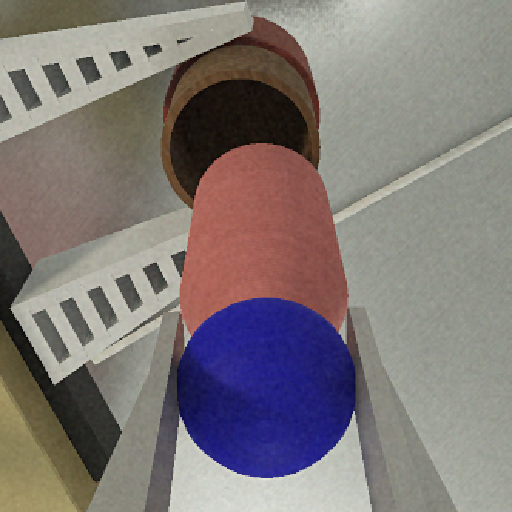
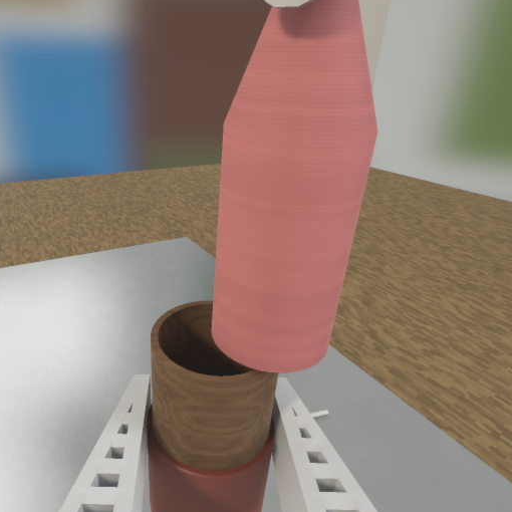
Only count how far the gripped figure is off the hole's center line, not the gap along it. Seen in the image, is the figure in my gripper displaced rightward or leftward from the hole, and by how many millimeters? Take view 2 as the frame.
Rightward, 11.3 mm
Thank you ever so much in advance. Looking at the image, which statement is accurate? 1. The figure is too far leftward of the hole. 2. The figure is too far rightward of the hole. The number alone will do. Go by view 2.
2
